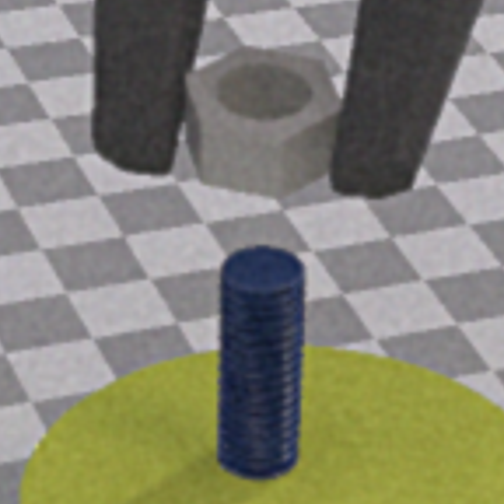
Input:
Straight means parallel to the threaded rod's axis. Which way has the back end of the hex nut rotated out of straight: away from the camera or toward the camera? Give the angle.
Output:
Toward the camera, 7.1°
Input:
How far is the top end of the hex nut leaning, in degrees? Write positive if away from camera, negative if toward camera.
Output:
-7.1°
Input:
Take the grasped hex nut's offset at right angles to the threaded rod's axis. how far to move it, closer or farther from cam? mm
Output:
closer, 2.8 mm
